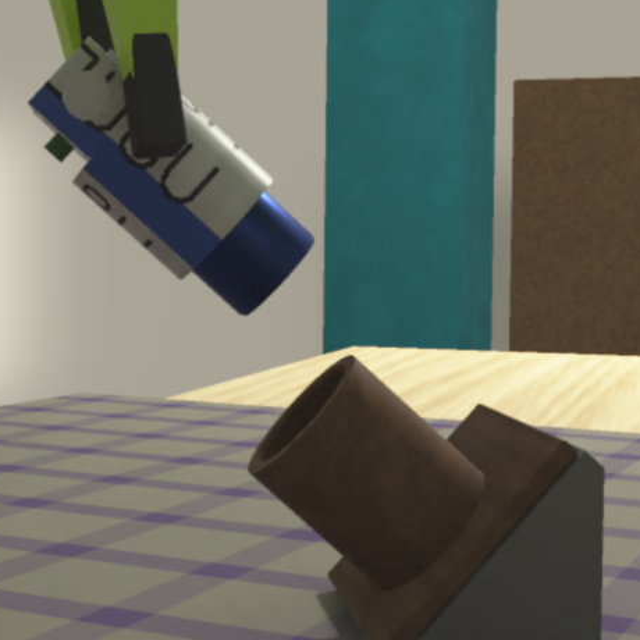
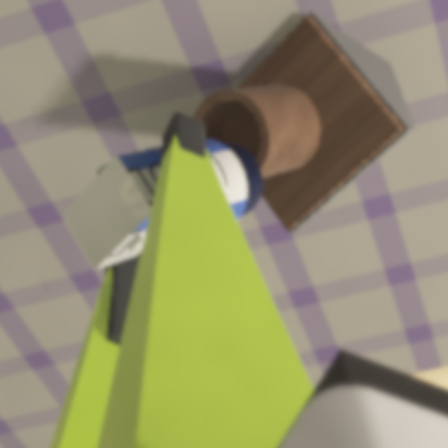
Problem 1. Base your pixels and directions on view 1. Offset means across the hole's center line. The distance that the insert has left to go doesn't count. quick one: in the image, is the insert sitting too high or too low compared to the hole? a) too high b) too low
a
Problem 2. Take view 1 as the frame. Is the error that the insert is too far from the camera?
Yes
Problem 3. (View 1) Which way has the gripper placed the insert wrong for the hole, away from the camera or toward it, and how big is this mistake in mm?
Away from the camera, 4.5 mm.
